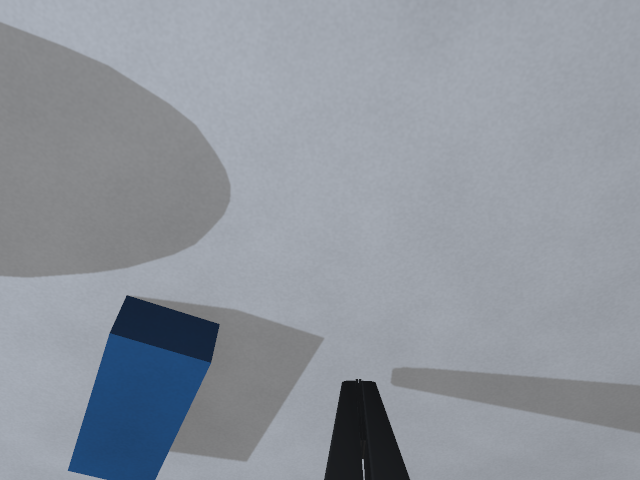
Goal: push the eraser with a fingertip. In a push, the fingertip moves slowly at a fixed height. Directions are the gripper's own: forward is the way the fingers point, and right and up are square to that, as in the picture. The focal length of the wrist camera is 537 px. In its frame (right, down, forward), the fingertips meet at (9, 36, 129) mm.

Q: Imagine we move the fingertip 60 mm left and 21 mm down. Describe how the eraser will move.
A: It slides, and turns clockwise by about 25° (seen from above).
